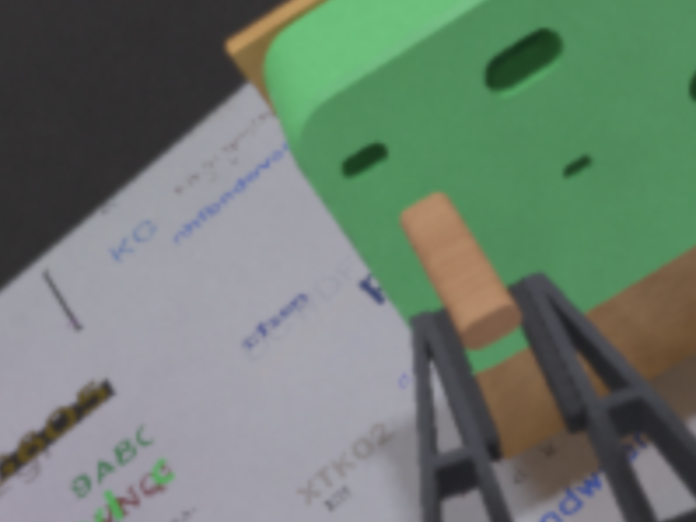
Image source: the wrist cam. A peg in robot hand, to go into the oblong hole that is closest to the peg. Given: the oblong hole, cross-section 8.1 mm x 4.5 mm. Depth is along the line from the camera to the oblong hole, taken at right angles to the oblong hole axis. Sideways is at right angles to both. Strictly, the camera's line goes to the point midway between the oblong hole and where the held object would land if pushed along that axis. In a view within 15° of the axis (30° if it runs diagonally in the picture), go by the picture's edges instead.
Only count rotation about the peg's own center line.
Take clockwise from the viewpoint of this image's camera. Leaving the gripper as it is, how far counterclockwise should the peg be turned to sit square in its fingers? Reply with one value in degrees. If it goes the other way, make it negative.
-11
